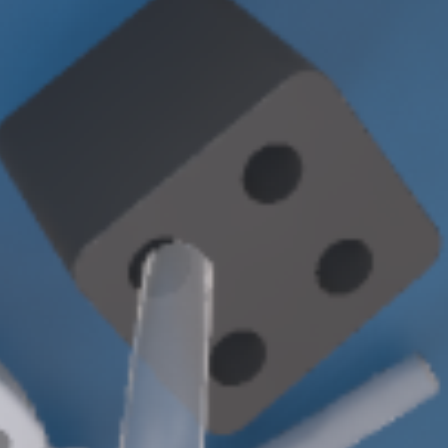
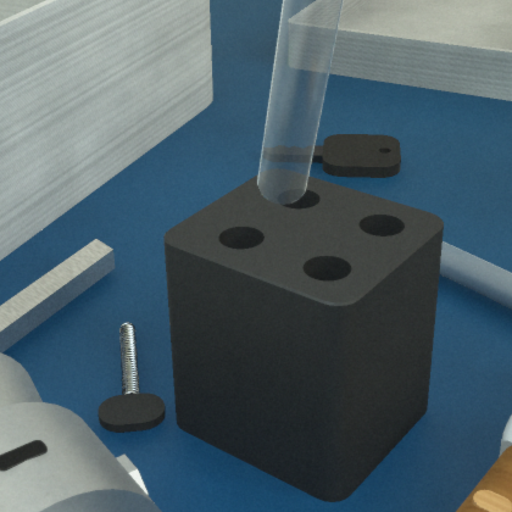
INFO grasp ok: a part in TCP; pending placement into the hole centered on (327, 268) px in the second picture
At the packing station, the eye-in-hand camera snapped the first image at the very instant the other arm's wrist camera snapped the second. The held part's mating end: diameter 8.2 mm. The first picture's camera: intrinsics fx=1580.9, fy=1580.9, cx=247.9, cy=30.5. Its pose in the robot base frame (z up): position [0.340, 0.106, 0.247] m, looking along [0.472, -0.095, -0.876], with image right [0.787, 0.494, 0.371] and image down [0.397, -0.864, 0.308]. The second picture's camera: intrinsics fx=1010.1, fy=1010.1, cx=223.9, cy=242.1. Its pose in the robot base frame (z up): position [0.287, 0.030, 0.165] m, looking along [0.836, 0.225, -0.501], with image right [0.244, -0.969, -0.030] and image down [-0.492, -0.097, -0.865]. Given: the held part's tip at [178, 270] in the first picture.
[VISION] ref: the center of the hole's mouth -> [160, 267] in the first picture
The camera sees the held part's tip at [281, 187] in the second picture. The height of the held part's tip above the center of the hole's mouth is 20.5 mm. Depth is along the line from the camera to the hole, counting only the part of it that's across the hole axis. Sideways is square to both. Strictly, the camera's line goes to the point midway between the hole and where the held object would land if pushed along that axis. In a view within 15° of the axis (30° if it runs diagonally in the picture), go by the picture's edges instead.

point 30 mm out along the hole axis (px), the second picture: [330, 115]
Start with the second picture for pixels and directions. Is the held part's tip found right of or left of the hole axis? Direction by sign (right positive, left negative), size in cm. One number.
-0.81
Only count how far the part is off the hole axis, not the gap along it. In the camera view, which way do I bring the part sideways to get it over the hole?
To the right
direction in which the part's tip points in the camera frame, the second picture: [-0.07, 0.63, 0.78]
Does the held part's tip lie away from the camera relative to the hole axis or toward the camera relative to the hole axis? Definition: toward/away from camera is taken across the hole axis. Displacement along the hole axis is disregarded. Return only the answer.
toward
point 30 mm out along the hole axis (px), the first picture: [242, 381]
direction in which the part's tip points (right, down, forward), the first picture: [0.00, -0.32, 0.95]
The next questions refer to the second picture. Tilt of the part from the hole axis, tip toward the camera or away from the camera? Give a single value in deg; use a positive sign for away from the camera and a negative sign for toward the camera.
+21
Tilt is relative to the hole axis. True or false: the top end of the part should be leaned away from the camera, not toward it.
True
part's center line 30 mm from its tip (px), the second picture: [305, 47]
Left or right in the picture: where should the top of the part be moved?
Left
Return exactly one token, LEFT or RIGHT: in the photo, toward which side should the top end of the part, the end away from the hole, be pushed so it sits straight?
LEFT
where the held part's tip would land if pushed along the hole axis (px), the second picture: [281, 291]
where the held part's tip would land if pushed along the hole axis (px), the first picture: [125, 200]
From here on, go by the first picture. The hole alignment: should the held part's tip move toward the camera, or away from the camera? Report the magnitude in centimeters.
away, 1.14 cm
